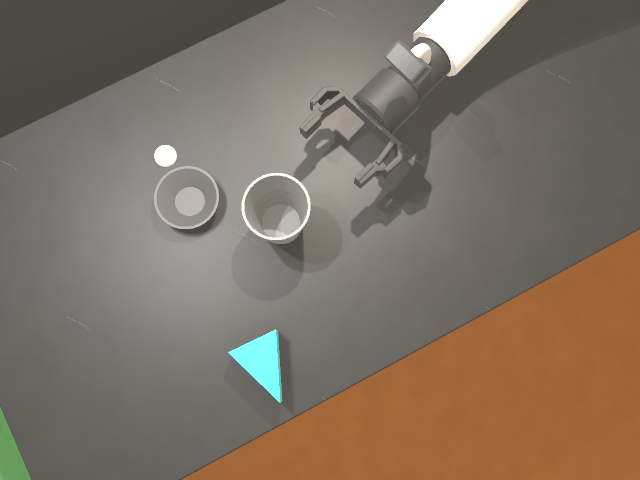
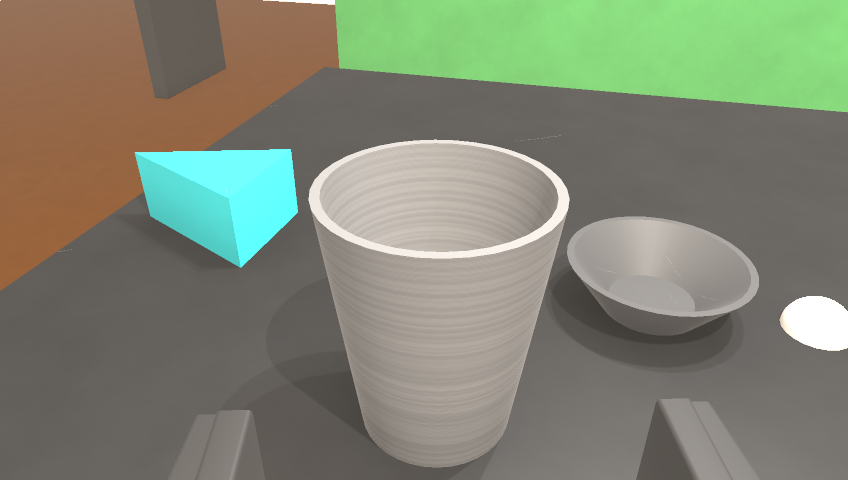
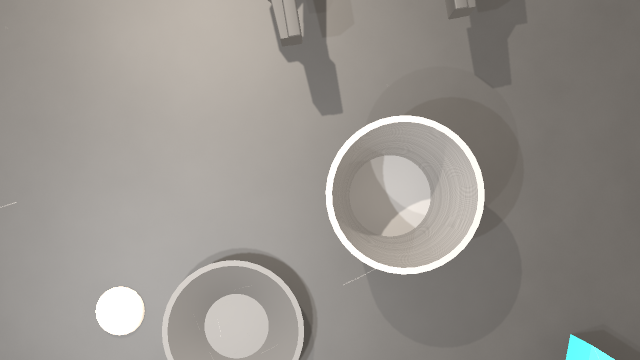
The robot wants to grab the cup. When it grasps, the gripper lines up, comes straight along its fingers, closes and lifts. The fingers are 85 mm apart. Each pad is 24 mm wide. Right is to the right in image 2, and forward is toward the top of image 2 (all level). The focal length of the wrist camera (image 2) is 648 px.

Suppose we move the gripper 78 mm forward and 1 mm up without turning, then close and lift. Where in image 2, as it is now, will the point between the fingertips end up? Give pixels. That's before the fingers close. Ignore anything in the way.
(445, 254)

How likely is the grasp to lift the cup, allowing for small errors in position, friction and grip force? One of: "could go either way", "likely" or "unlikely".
could go either way

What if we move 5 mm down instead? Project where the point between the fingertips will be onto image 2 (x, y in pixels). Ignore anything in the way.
(454, 461)
